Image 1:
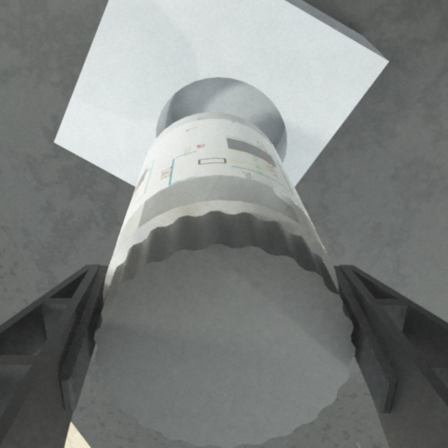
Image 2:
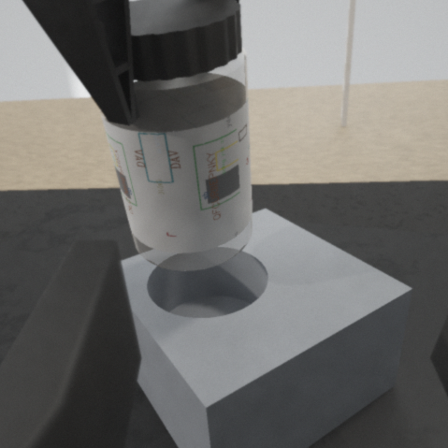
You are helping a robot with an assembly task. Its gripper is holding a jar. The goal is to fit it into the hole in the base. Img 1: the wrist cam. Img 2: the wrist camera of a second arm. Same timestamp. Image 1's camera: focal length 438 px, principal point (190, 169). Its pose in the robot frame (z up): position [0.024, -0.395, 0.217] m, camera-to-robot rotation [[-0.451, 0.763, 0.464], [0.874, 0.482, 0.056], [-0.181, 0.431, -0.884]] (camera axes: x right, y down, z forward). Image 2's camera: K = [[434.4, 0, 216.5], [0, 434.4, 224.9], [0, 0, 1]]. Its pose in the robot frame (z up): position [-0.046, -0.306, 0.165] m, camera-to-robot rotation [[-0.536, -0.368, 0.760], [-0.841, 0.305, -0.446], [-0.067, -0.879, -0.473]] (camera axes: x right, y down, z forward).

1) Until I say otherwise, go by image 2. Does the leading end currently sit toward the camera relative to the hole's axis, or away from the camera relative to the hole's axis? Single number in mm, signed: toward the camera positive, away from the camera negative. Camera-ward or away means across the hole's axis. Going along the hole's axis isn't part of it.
-2.9
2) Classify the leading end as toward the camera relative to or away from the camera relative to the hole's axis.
away
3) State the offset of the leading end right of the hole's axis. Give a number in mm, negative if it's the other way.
-3.9
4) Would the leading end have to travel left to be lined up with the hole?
no
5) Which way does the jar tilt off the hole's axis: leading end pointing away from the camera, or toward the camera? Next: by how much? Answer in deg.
10° away
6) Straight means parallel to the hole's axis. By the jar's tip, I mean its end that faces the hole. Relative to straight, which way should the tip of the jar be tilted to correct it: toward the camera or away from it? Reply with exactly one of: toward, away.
toward
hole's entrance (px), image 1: (219, 142)
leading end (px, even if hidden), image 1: (211, 177)
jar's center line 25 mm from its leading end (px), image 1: (213, 208)
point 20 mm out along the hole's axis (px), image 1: (212, 163)
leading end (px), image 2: (193, 232)
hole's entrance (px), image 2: (207, 278)
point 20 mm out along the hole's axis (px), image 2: (203, 238)
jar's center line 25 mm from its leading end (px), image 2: (186, 182)
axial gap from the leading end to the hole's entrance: 21.7 mm
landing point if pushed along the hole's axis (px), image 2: (198, 275)
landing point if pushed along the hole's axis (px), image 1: (219, 153)
